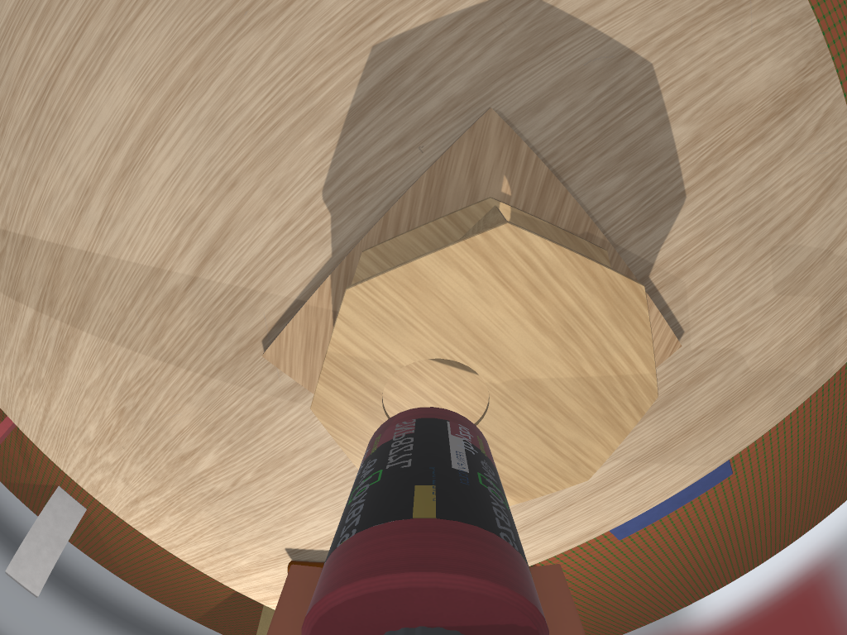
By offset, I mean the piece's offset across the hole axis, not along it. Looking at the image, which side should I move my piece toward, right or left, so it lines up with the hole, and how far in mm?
Right, 4 mm

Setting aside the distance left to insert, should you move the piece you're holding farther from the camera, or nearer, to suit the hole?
Farther

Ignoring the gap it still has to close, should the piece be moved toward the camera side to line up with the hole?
No

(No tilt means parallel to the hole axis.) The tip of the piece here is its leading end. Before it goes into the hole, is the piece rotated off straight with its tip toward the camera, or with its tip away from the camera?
It's rotated with its tip away from the camera.

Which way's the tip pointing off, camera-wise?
Away from the camera.
